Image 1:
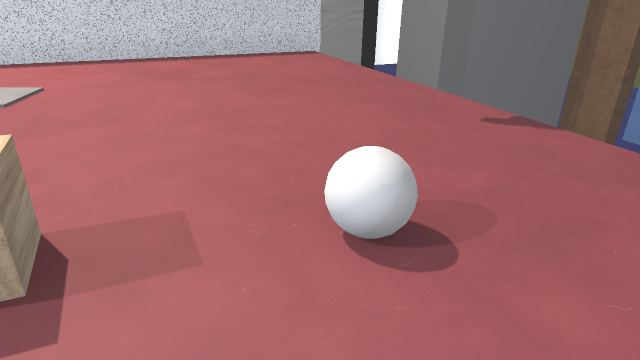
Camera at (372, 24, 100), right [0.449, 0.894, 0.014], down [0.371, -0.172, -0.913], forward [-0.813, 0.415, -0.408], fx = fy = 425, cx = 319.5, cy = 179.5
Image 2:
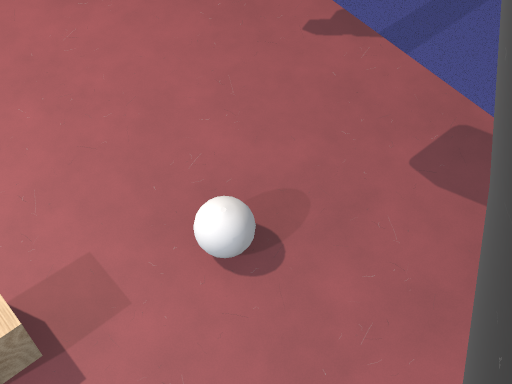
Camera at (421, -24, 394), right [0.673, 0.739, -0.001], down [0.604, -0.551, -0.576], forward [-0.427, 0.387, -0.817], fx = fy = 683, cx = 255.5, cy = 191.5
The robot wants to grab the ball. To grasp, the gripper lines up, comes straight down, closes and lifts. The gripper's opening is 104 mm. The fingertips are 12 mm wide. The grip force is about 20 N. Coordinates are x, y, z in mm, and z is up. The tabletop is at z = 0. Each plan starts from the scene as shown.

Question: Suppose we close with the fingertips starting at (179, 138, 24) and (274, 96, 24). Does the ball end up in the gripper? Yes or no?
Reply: Yes

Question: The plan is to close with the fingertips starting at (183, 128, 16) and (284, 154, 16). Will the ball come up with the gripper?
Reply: No

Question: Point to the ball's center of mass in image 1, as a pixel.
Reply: (370, 192)
